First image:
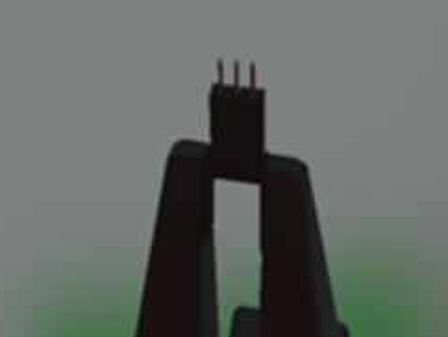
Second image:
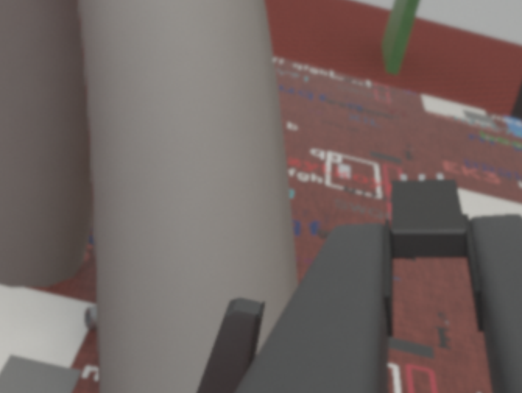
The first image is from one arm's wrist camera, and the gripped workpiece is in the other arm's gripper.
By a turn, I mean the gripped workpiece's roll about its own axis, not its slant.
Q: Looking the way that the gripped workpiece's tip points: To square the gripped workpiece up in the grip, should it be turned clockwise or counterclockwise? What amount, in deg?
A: 4° counterclockwise
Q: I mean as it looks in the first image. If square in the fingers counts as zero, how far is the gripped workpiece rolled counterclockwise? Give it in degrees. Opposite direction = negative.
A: 4
